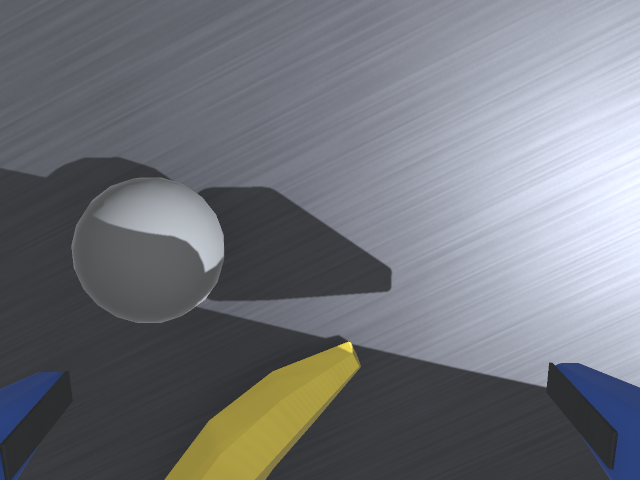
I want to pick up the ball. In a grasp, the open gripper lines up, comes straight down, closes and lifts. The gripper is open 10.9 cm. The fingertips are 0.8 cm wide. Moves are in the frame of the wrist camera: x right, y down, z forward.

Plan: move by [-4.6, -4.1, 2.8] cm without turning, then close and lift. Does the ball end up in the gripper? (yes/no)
yes
